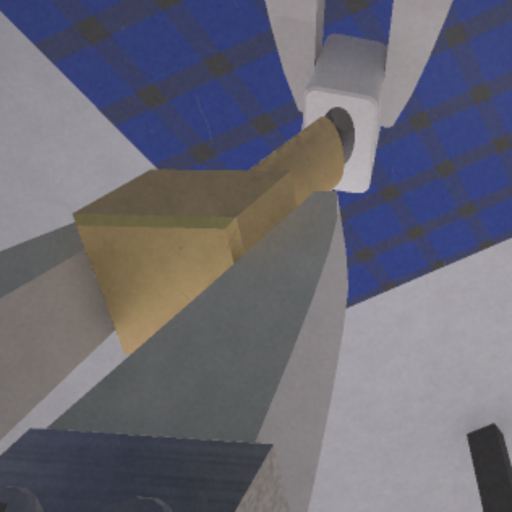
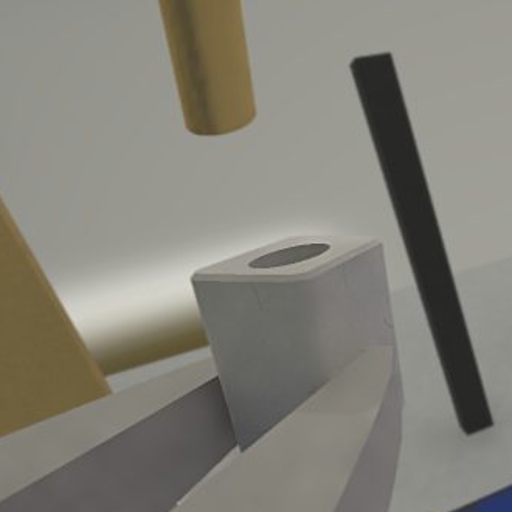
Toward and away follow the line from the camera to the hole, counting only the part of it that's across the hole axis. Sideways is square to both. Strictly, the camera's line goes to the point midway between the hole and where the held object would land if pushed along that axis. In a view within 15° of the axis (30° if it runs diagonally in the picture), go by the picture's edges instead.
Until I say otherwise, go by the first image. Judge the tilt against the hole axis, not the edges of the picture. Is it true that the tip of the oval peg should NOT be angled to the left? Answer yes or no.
no
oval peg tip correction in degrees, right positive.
-14
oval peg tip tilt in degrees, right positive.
14
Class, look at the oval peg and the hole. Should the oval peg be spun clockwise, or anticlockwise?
clockwise
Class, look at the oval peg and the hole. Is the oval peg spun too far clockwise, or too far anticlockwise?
anticlockwise
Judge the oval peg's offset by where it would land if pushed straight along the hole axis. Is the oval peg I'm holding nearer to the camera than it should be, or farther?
It's nearer than it should be.
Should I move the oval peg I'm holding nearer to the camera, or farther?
I should move it farther.
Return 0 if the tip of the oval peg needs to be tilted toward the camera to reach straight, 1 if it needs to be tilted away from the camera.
0
